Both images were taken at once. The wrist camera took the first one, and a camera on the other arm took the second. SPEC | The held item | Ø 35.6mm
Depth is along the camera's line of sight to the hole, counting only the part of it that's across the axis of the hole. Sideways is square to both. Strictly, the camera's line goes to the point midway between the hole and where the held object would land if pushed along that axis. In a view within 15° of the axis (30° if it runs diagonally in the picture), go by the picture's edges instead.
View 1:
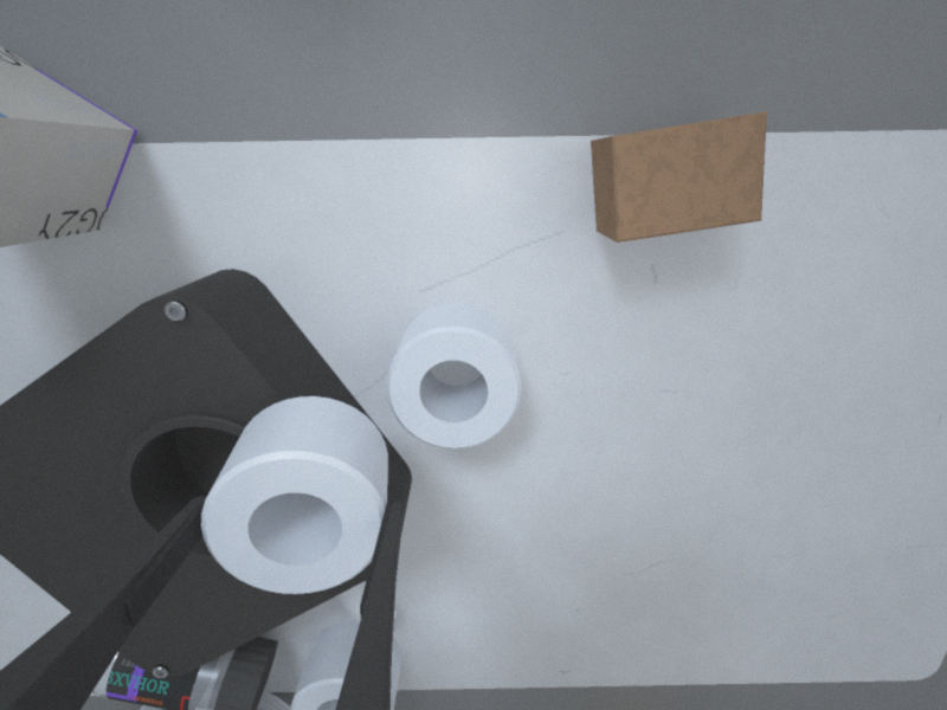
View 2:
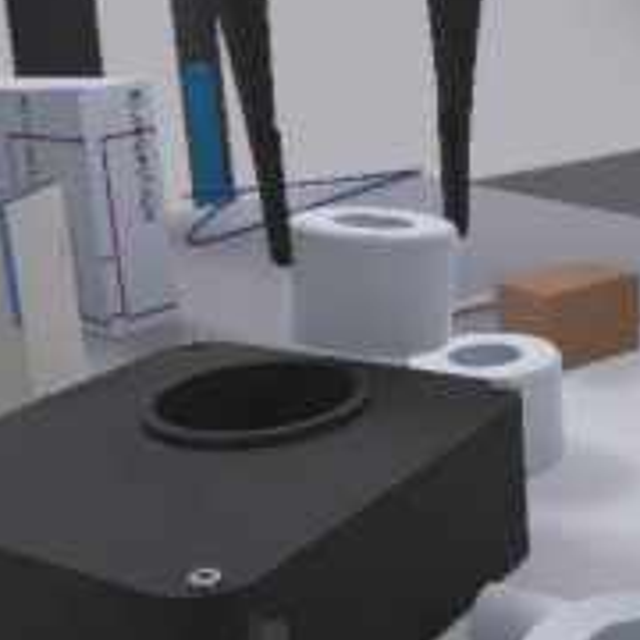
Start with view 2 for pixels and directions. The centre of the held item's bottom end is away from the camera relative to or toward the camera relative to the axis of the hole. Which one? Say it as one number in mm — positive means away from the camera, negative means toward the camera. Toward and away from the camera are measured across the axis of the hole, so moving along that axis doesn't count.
20.9
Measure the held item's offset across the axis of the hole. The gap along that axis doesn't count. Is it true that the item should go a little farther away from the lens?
No
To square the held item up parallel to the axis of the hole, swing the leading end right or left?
Right
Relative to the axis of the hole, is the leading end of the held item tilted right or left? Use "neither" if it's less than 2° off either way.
Left
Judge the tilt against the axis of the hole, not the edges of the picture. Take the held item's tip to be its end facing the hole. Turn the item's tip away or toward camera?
away
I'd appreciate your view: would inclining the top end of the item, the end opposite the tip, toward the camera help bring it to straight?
Yes
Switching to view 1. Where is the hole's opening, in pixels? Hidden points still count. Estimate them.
(210, 495)
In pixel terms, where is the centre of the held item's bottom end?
(313, 462)
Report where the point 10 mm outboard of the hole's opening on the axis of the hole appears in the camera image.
(190, 520)
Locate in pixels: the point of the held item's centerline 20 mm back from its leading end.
(299, 515)
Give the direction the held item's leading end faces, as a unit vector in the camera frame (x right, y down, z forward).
[-0.15, -0.38, 0.91]
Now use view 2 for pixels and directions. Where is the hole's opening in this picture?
(255, 394)
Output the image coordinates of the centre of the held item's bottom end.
(366, 334)
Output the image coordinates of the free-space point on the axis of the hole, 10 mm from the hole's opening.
(250, 345)
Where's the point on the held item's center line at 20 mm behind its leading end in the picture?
(372, 241)
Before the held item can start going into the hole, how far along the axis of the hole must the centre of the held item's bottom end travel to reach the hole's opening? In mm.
3.7 mm
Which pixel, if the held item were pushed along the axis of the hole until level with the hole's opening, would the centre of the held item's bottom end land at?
(368, 350)
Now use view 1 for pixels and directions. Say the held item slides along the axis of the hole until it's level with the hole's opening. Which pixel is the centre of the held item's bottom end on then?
(318, 454)
